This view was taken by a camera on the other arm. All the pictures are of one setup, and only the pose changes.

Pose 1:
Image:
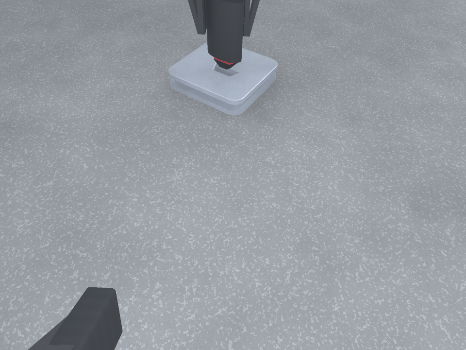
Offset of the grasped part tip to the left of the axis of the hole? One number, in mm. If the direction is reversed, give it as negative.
+0.2
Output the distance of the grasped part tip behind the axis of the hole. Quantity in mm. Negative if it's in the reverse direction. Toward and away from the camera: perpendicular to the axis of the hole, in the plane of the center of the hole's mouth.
-0.3

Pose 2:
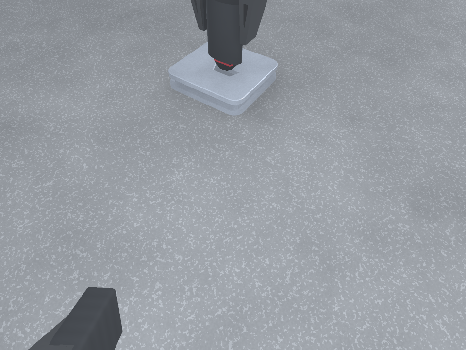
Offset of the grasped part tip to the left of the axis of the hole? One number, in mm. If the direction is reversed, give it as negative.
0.0
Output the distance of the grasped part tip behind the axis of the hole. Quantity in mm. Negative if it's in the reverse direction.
0.0

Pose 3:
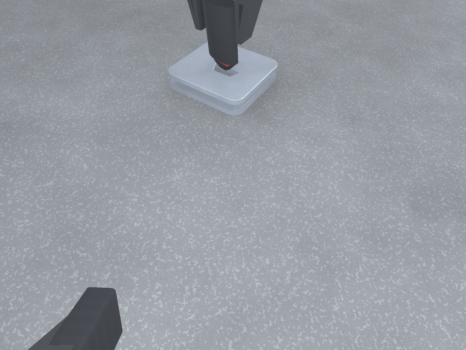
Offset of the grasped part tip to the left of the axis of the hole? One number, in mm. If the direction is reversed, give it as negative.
+0.2
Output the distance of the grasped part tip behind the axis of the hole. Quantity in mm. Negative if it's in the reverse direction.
+1.8

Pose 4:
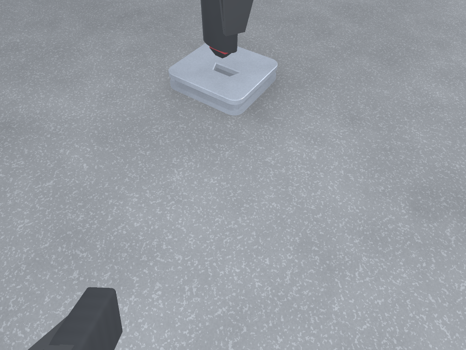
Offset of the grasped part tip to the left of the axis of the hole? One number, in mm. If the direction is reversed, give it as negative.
+2.8
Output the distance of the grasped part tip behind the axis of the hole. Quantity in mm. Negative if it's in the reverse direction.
+4.0

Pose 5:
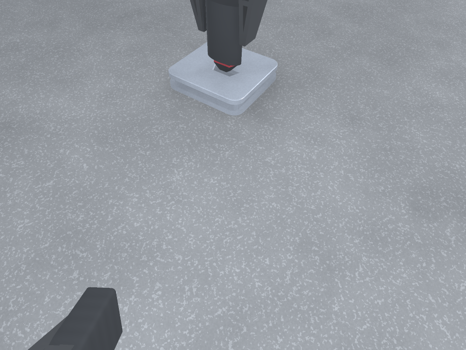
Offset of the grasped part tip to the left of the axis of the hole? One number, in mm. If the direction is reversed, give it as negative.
+0.3
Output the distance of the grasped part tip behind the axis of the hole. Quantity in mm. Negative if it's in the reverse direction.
-0.2

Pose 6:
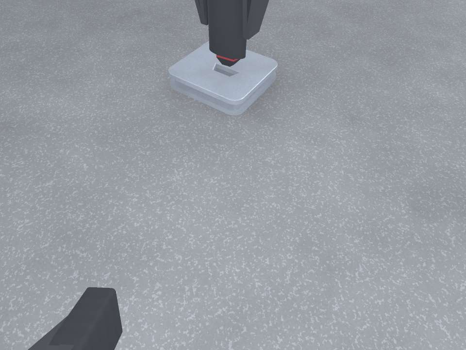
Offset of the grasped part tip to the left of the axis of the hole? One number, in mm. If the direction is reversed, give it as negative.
-1.5
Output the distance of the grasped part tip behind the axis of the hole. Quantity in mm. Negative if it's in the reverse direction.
-1.1

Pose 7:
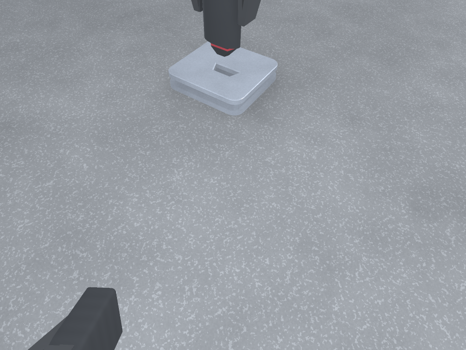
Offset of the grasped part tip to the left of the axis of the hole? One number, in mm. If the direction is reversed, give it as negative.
+1.6
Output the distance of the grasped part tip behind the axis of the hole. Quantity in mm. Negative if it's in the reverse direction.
-4.8

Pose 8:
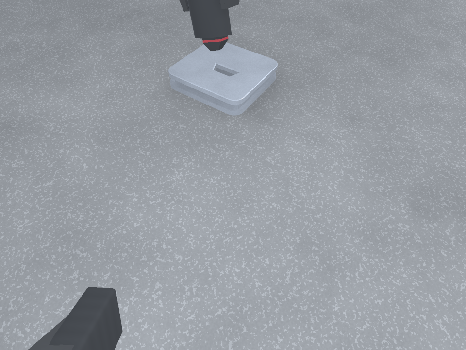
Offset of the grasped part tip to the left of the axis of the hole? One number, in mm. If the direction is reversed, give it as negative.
+5.7
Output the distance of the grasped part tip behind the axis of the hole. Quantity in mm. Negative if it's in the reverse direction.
+0.9
